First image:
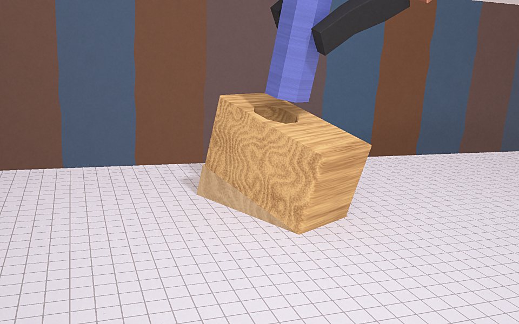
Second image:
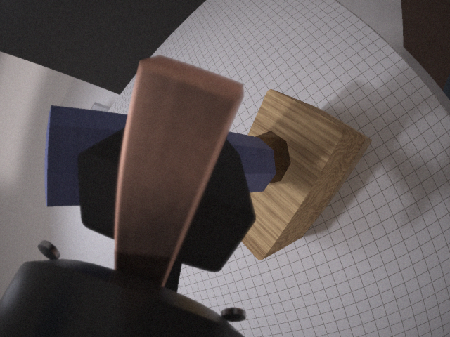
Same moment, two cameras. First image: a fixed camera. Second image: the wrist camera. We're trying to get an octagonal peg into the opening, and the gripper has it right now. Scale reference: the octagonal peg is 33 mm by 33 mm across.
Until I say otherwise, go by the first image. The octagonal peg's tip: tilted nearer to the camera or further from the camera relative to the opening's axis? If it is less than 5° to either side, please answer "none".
none
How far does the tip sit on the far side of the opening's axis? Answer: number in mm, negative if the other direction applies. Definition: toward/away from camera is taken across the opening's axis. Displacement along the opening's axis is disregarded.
-0.3
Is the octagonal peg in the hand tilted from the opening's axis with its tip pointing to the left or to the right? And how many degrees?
3.2° right
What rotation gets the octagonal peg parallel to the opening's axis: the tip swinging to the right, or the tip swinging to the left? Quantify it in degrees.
3.2° left
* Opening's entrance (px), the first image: [275, 114]
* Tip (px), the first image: [286, 95]
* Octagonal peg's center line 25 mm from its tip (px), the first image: [293, 62]
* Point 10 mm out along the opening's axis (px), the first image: [279, 101]
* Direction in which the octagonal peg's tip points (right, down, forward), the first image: [-0.18, 0.91, 0.36]
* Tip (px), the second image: [252, 165]
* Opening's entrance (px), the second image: [267, 157]
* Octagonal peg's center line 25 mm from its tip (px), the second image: [224, 164]
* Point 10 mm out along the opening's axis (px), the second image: [258, 158]
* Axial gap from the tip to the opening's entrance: 16.6 mm
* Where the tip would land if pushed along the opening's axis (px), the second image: [267, 164]
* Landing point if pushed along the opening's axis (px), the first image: [281, 115]
